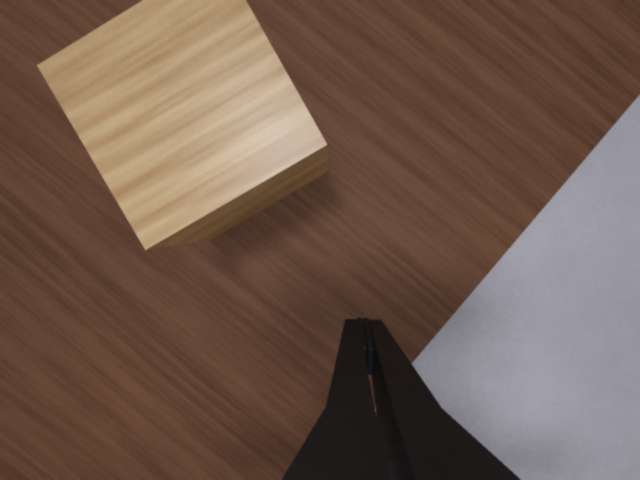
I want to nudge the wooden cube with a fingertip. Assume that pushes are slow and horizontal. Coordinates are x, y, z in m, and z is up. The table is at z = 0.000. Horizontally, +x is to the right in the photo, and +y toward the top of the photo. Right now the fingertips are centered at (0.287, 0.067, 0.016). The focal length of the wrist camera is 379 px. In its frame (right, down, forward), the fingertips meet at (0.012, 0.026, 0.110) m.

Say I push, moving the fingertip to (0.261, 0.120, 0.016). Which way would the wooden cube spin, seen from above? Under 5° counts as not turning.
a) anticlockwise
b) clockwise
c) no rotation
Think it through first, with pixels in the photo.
The push goes from (362, 329) to (270, 148).
In the photo, it goes mostly up.
The center of mass is at (213, 130). Projected to the push's height, it's at (220, 135).
The push's line passes right of the center of mass.
Pushing up, right of the center of mass, turns it counterclockwise.
Answer: a
